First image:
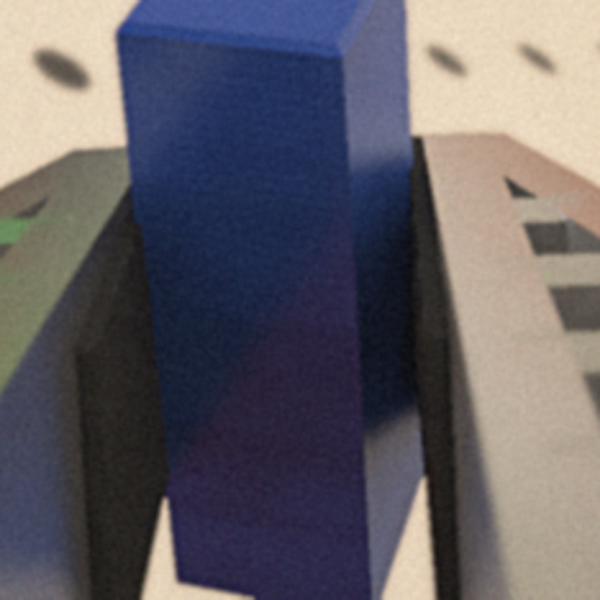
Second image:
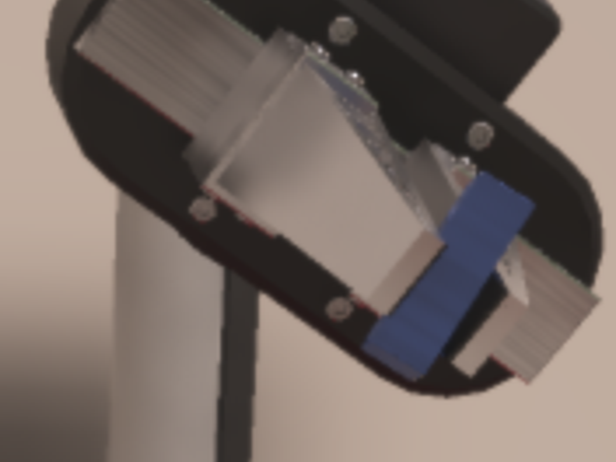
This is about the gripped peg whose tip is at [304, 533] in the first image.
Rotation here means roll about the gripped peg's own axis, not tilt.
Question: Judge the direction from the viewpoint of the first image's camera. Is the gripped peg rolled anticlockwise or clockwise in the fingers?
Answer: Clockwise
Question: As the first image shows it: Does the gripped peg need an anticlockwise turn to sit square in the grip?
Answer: Yes
